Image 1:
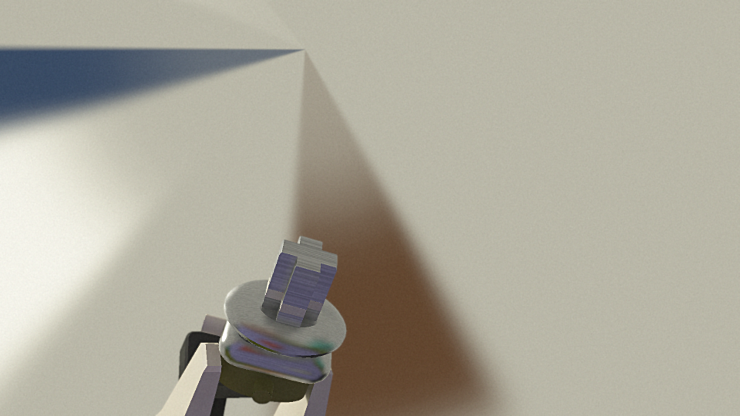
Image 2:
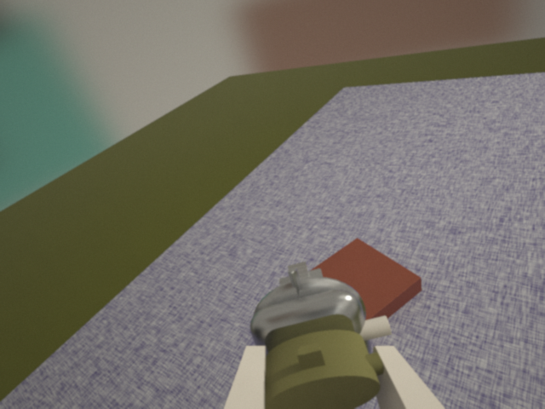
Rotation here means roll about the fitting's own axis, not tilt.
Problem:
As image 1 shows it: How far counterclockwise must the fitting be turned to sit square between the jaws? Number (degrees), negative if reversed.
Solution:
16
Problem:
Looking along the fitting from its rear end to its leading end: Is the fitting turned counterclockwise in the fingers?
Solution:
Yes
